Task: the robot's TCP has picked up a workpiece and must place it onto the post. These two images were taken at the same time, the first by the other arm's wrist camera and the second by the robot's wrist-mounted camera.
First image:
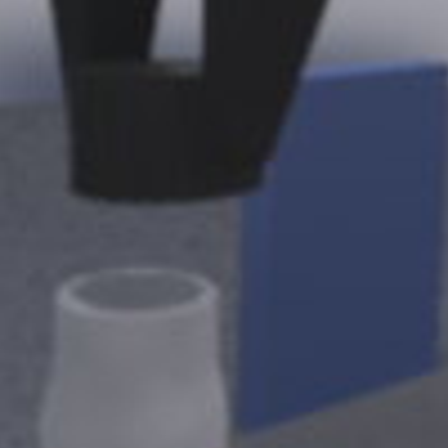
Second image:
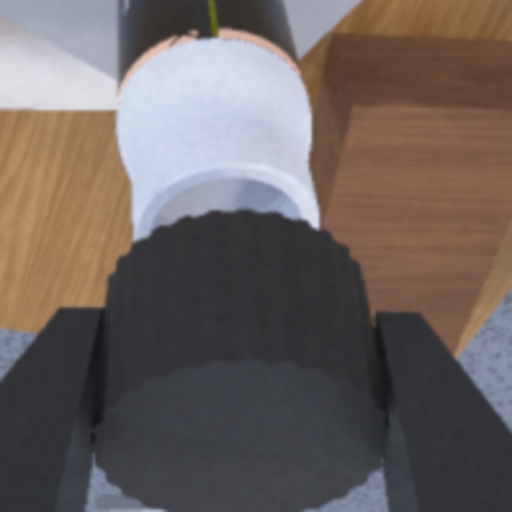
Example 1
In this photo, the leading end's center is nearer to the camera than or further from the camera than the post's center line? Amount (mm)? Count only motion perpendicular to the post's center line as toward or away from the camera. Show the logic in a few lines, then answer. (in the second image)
The second image: leading end at (235, 299), post at (227, 233)
The first image: leading end at (168, 186), post at (137, 290)
Let g be the gap along the axis, d the offset away from the second image's camera, and s the offset to the right in the second image
s ≈ 0.1 mm
In the second image it looks 8.9 mm out along the axis: 0.73 g + 0.68 d = 8.9
In the first image it looks 18.9 mm out along the axis: 0.96 g - 0.19 d - 0.23 s = 18.9
Solving: g = 18.4 mm, d = -6.7 mm
Final answer: 6.7 mm nearer
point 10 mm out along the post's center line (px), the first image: (138, 237)
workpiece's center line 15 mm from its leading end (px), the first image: (166, 106)
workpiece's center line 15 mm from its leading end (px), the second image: (239, 395)
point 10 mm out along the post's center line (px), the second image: (233, 283)
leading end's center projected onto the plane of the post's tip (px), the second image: (224, 202)
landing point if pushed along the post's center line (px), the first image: (166, 283)
